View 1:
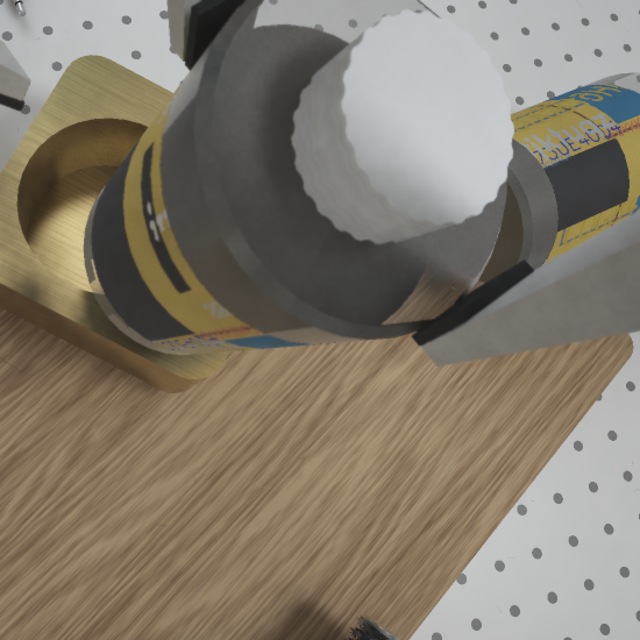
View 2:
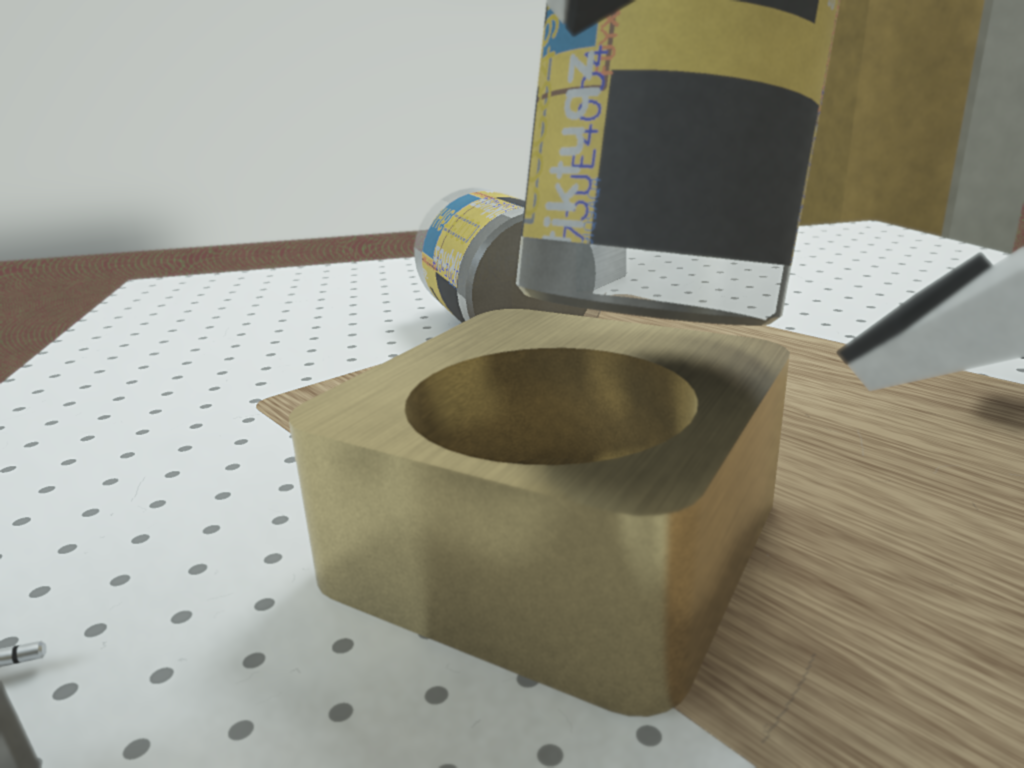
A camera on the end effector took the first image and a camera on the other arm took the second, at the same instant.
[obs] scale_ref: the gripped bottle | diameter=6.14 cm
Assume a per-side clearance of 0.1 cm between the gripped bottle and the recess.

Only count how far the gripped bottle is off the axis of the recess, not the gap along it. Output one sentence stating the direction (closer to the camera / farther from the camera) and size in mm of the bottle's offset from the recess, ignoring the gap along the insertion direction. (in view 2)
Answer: The bottle is 21 mm farther from the camera.
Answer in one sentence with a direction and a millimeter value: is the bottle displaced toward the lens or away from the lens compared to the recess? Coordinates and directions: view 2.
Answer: It is displaced 21 mm away from the lens.
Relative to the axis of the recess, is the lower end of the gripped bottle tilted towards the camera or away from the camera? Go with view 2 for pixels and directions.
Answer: towards
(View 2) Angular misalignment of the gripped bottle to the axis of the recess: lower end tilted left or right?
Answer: left
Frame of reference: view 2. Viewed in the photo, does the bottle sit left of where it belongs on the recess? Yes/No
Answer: No
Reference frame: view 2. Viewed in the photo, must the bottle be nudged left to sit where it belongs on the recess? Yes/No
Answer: Yes
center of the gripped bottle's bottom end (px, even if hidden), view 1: (180, 255)
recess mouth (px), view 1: (113, 204)
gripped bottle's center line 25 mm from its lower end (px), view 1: (214, 237)
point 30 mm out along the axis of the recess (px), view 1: (119, 158)
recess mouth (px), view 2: (549, 395)
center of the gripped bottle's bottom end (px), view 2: (644, 306)
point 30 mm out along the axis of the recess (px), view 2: (546, 261)
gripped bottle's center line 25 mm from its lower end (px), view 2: (659, 197)
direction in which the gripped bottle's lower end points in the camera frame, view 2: [-0.11, 0.97, 0.20]
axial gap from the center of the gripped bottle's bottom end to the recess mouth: 14 mm
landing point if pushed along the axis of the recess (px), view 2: (642, 362)
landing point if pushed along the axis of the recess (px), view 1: (172, 270)
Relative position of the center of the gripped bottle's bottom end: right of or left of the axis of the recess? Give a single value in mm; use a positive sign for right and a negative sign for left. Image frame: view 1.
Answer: 25
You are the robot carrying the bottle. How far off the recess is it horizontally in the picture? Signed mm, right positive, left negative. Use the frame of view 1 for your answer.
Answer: +25 mm
